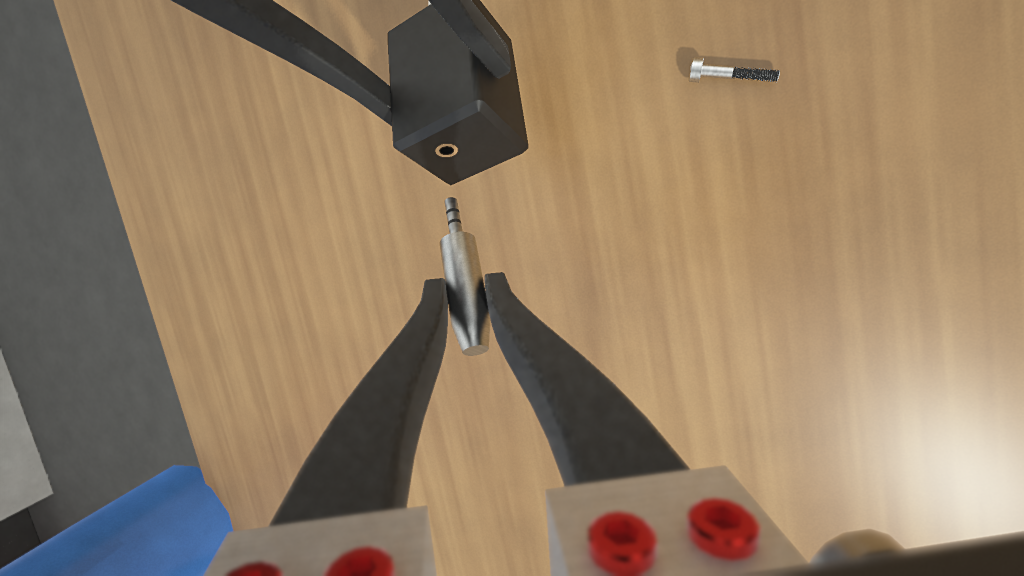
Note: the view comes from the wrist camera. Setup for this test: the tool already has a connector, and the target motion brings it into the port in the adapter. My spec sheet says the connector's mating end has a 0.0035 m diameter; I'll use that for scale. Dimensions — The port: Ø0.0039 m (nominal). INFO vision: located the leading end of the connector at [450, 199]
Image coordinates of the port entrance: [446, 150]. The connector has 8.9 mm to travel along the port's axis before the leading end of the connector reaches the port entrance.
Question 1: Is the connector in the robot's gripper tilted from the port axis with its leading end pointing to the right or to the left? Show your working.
Leading end at [450, 199]
30 mm back along its center line: [466, 296]
If it were straight, that would be at [460, 303]
The difference has a component of 6.7 px to the right
At about 4.04 px/mm, that's 6.7 / 4.04 = 1.7 mm
Its tail end leans asin(1.7 / 30) = 3° that way, so its leading end points to the left
Final answer: Left
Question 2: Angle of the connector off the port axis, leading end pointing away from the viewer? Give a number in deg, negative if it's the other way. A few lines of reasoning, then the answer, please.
If it were straight, the connector would be seen about 60° from end-on
It's seen about 52° from end-on
Its tail end leans 60 - 52 = 8° toward the viewer, so its leading end points away from the viewer
Final answer: 8
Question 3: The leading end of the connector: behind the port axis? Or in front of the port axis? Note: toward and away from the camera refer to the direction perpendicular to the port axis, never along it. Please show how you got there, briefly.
Leading end at [450, 199], port at [446, 150]
Gap along the axis ≈ 8.9 mm
Pushed straight in, it lands at [448, 172]
Its miss has a component of 21.5 px away from the viewer
Scale that way ≈ 2.15 px/mm
Offset = 21.5 / 2.15 = 10.0 mm
Final answer: Behind
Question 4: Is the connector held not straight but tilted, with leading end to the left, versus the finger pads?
Yes
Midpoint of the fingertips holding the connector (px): [466, 289]
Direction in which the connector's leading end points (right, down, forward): [-0.18, -0.86, 0.47]
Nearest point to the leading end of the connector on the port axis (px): [449, 179]
